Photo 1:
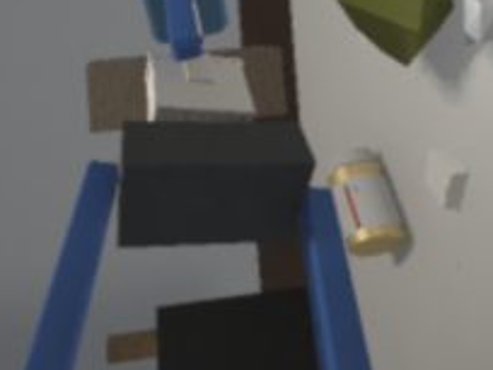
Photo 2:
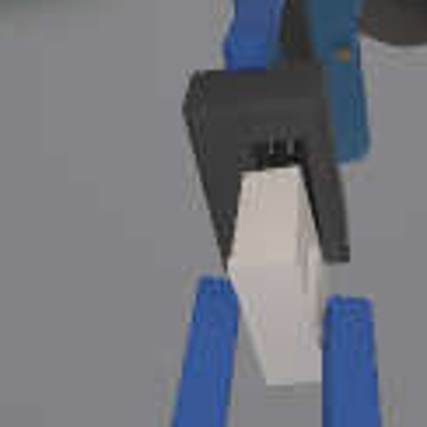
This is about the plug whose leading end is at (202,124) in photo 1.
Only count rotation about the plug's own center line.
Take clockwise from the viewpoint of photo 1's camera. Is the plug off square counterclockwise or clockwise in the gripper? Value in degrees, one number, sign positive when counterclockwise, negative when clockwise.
-20

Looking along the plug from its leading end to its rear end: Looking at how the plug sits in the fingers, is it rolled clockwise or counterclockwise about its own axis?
Clockwise

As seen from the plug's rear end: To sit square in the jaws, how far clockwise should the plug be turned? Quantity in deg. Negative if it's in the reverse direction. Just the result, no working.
20
